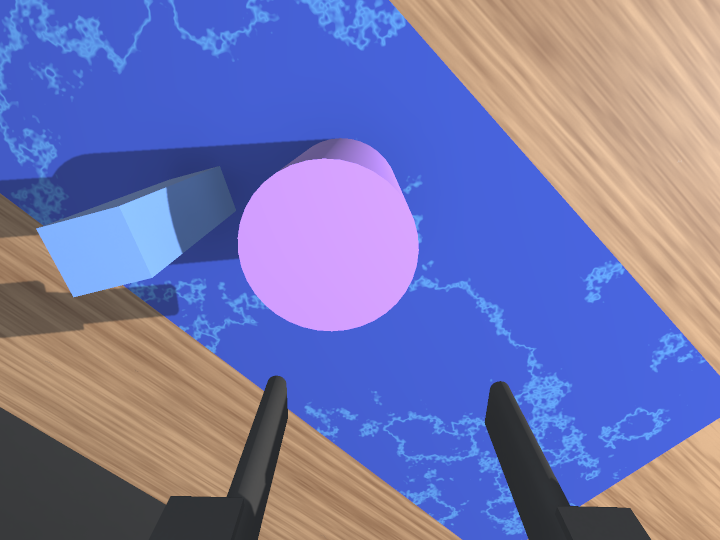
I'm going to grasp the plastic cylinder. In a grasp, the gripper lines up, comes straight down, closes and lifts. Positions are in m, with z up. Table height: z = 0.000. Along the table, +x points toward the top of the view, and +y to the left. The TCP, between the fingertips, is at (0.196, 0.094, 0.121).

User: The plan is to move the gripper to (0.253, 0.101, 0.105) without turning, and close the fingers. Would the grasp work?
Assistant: No.

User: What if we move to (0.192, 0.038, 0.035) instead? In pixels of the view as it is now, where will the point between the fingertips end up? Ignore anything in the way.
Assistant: (484, 304)

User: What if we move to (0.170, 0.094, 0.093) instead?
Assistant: (382, 409)
